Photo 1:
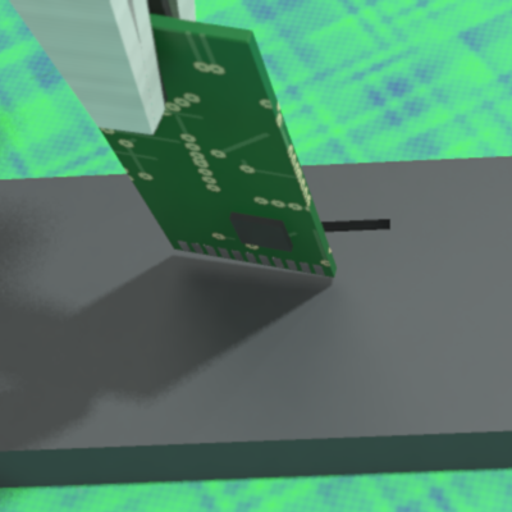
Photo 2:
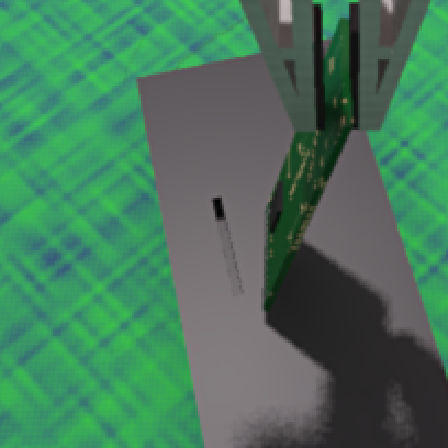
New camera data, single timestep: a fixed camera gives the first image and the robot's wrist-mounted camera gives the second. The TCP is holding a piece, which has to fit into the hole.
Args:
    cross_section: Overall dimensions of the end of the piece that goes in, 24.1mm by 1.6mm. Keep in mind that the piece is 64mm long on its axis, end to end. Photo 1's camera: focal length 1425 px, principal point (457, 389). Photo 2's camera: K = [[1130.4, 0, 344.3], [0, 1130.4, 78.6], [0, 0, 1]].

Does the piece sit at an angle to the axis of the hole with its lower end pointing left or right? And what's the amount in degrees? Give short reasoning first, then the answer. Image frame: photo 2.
Lower end at (267, 260)
50 mm back along its center line: (326, 117)
If it were straight, that would be at (250, 124)
The difference has a component of 76.7 px right
At about 5.67 px/mm, that's 76.7 / 5.67 = 13.5 mm
Its top leans asin(13.5 / 50) = 16° that way, so its lower end points left
Answer: left, 16°
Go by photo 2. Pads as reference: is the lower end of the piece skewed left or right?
left
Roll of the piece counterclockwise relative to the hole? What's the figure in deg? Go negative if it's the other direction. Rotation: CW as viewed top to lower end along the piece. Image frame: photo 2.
-14
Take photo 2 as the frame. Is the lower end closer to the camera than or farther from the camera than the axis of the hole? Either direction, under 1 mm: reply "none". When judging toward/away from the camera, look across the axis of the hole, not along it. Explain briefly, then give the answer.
Photo 2: lower end at (267, 260), hole at (226, 245)
Photo 1: lower end at (255, 258), hole at (307, 227)
Let g be the gap along the axis, d the offset away from photo 2's camera, and s the offset to the right in photo 2
s ≈ 7.9 mm
In photo 2 it looks -4.6 mm out along the axis: 0.49 g + 0.87 d - 0.03 s = -4.6
In photo 1 it looks -2.9 mm out along the axis: 0.65 g - 0.2 d - 0.73 s = -2.9
Solving: g = 2.4 mm, d = -6.4 mm
Answer: closer
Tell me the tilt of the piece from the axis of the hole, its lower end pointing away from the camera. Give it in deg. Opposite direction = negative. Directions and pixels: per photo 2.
0
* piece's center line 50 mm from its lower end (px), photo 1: (169, 84)
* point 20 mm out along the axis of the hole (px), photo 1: (288, 134)
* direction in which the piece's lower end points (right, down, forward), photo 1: [0.06, 0.30, 0.95]
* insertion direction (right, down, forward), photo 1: [0.05, 0.55, 0.84]
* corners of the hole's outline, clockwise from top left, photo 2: (211, 198), (220, 196), (243, 294), (233, 297)
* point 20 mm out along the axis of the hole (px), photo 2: (218, 196)
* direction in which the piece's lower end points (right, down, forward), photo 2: [-0.26, 0.63, 0.74]
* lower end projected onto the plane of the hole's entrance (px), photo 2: (267, 265)
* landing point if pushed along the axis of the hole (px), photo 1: (258, 269)
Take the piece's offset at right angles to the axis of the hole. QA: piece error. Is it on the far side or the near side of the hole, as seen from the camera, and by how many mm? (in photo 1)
Near side, 5.7 mm
